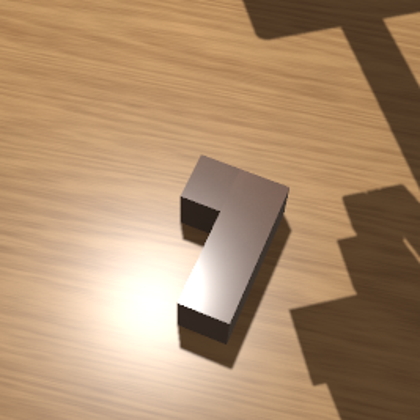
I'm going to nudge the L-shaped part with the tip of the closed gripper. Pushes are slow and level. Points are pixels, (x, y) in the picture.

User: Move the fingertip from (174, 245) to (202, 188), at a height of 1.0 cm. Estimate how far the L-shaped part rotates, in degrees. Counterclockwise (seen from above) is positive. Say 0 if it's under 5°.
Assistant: -35
